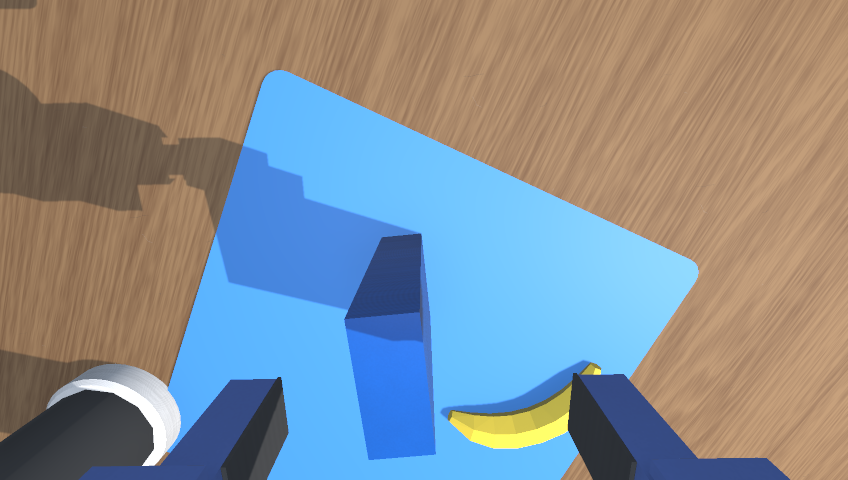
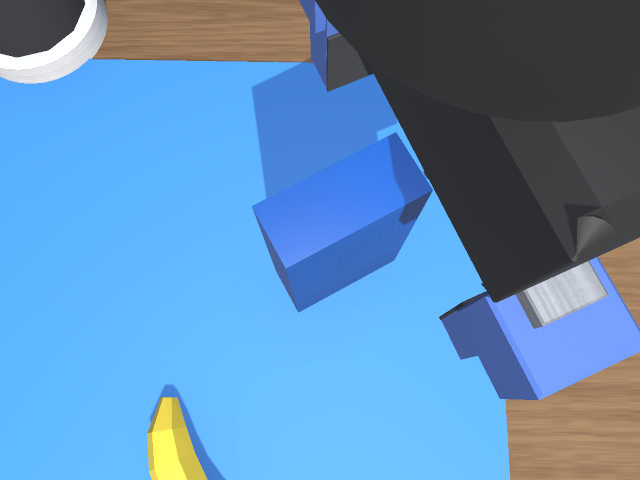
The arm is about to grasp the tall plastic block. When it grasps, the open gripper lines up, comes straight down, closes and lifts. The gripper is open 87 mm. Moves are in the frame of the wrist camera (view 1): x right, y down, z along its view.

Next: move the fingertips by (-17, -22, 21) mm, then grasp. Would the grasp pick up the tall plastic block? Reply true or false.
false

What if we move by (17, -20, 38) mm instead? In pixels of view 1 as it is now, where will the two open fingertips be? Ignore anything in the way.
(361, 314) and (572, 311)

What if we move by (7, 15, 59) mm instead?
(349, 379) and (534, 377)

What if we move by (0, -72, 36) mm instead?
(319, 186) and (533, 183)

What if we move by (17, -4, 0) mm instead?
(341, 391) and (625, 387)
